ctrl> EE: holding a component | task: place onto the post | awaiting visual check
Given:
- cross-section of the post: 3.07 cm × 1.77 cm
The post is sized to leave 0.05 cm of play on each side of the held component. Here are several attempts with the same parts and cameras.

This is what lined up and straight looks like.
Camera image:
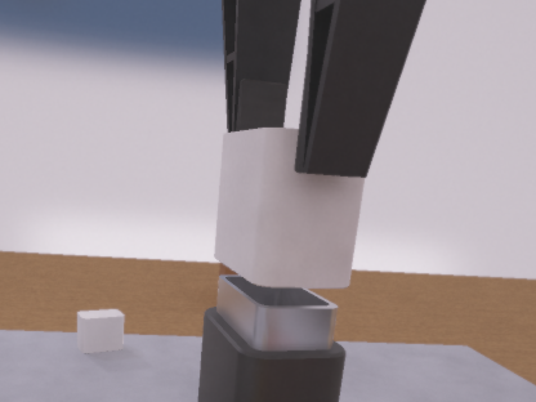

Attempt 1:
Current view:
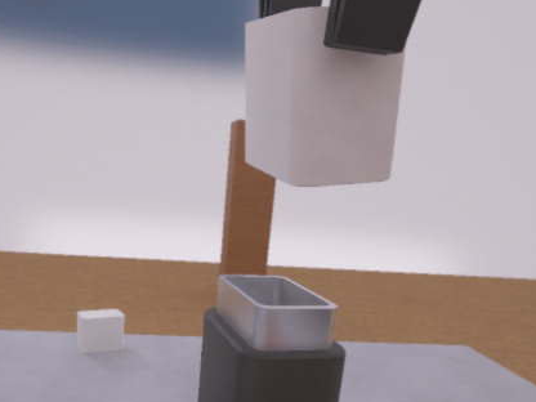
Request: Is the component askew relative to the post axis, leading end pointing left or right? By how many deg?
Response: Right, 4°
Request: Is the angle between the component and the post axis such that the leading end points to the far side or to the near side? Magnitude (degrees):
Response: Far side, 10°
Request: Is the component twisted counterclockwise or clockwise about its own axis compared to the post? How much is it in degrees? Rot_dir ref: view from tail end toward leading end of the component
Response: Clockwise, 1°
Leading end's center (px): (310, 169)

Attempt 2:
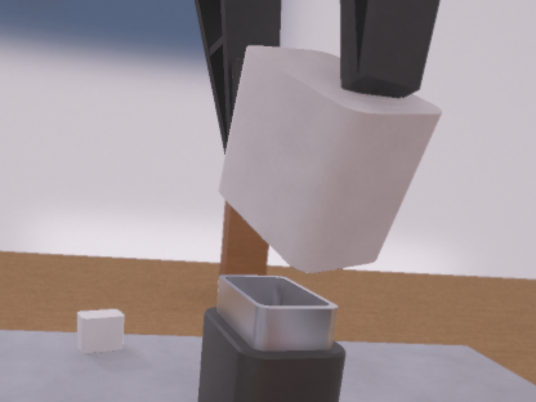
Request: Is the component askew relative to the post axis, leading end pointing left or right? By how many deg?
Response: Left, 9°
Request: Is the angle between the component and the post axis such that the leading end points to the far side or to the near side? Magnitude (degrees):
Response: Far side, 22°
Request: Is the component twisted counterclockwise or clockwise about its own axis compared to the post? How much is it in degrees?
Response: Counterclockwise, 15°
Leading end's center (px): (293, 222)

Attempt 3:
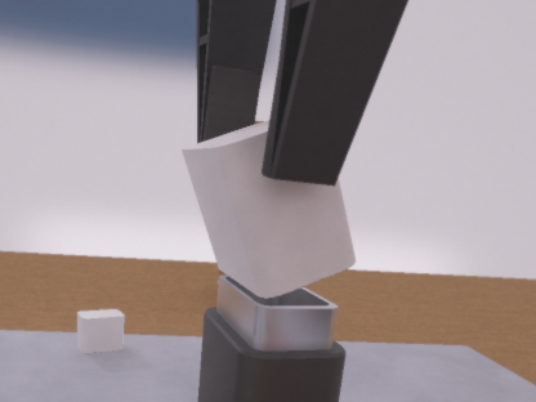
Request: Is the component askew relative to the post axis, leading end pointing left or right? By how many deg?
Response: Right, 20°
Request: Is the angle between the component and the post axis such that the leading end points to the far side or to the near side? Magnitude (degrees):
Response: Far side, 9°
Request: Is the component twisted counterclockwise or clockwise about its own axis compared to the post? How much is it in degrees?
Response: Counterclockwise, 1°
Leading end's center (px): (280, 265)

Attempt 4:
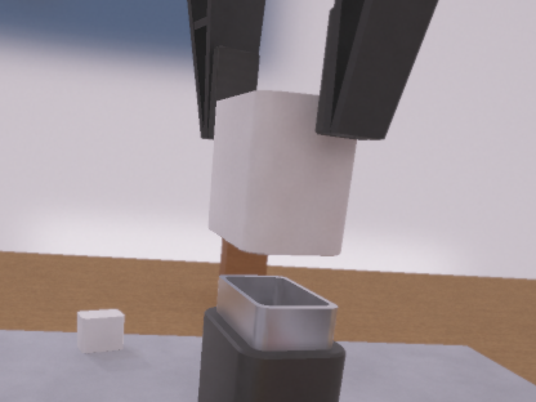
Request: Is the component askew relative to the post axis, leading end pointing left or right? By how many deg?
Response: 0°
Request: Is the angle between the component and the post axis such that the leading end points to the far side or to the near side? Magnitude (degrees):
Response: Far side, 2°
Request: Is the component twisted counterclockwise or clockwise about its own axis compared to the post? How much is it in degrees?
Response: Clockwise, 1°
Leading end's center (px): (268, 240)

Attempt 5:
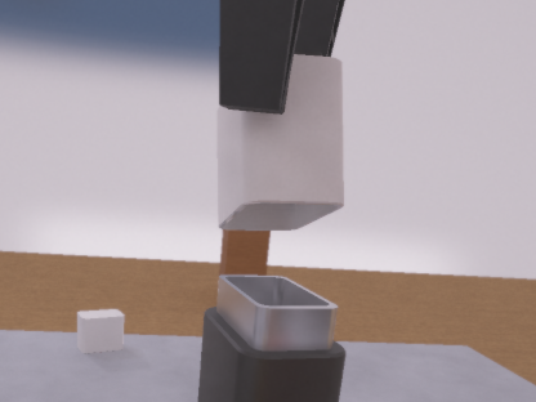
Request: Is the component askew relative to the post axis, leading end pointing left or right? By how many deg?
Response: Right, 7°
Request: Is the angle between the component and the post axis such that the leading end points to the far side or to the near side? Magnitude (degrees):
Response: Near side, 15°
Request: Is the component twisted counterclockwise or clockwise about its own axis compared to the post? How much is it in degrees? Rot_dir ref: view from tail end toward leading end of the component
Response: Clockwise, 6°
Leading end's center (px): (274, 218)

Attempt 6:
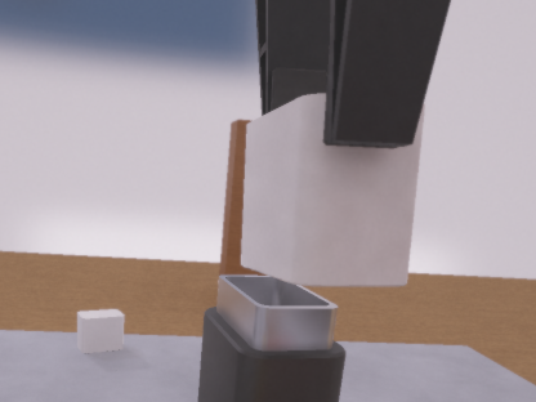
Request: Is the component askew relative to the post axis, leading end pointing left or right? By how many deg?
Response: Right, 3°
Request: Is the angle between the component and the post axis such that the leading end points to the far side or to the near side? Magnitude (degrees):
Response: Near side, 4°
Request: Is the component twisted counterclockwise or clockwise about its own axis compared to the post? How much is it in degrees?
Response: Clockwise, 1°
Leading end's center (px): (314, 274)
